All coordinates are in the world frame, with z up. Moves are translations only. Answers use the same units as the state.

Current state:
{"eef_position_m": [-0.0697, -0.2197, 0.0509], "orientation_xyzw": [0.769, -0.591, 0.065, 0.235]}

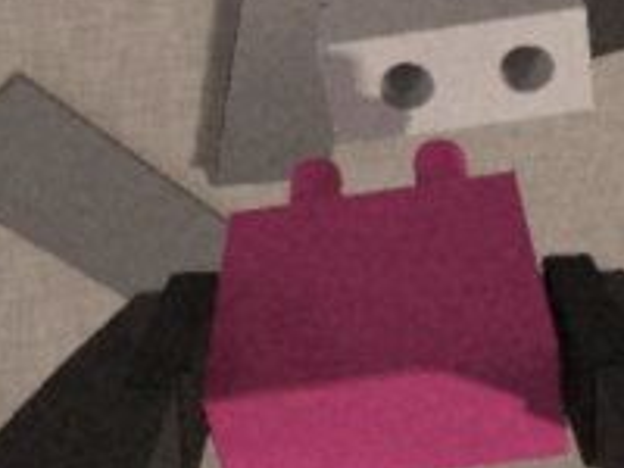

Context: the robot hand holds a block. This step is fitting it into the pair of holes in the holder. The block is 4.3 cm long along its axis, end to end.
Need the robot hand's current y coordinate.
-0.2197
